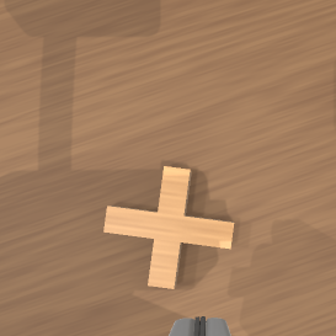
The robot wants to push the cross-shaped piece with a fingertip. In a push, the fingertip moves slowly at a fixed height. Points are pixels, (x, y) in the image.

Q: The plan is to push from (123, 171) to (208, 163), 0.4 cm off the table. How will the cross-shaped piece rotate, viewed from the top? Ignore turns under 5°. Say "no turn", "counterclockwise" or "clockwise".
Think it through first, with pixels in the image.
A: In the image, it goes mostly right.
The center of mass is at (170, 226).
The push's line passes above the center of mass.
Pushing right, above the center of mass, turns it clockwise.
Answer: clockwise
